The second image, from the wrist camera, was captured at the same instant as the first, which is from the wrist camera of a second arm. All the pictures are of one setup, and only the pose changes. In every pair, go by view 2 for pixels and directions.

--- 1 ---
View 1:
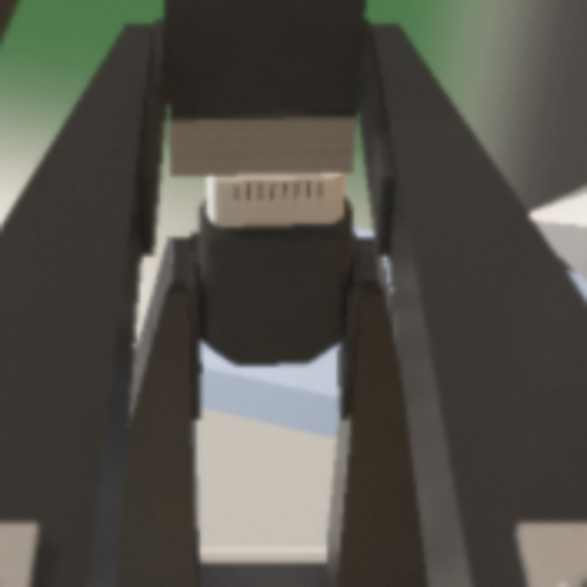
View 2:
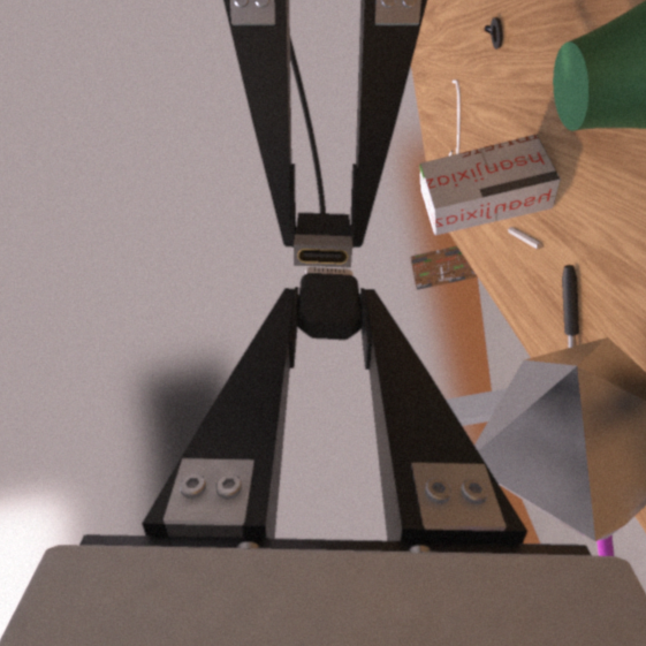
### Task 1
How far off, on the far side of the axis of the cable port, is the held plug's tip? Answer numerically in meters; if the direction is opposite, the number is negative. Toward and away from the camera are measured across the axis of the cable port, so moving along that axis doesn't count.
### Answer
0.0044
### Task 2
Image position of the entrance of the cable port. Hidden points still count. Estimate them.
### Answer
(322, 256)
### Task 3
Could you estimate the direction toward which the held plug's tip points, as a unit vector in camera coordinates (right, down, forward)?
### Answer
[0.02, -0.54, 0.84]
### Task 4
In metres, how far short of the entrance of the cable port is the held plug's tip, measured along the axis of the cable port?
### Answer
0.0082 m

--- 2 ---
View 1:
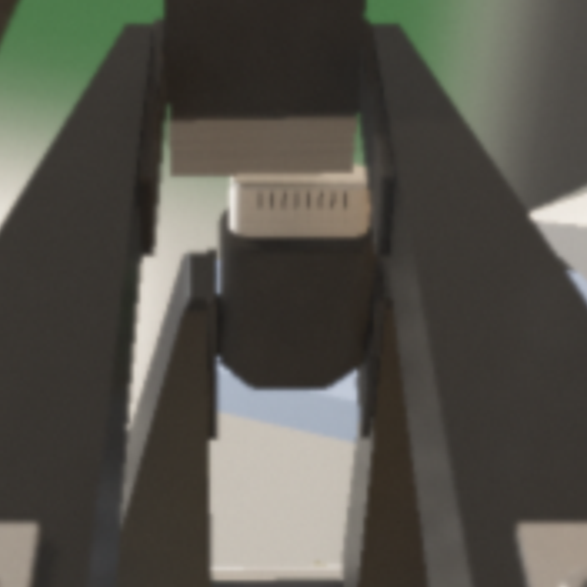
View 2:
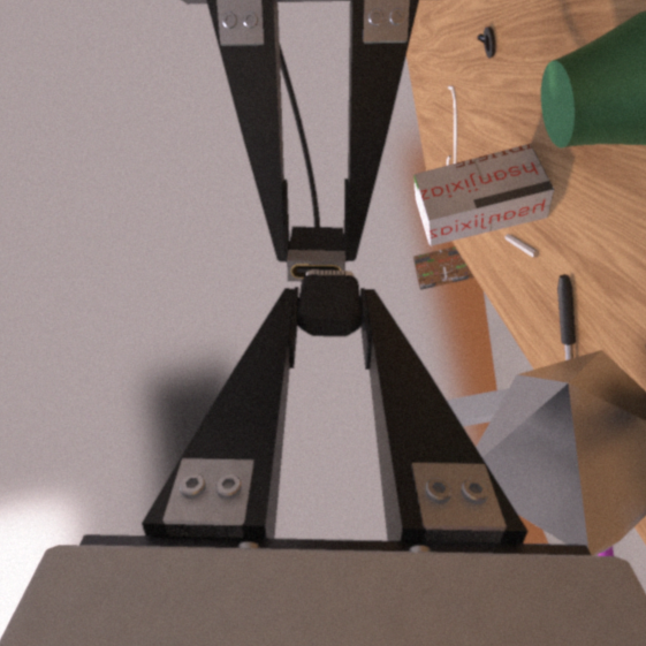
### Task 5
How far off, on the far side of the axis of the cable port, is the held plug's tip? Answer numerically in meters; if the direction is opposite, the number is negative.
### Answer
-0.0006
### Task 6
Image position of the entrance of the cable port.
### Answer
(316, 271)
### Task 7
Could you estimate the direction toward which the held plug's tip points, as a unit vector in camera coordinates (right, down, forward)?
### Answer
[0.04, -0.49, 0.87]
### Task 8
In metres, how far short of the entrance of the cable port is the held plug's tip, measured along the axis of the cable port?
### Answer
0.0050 m
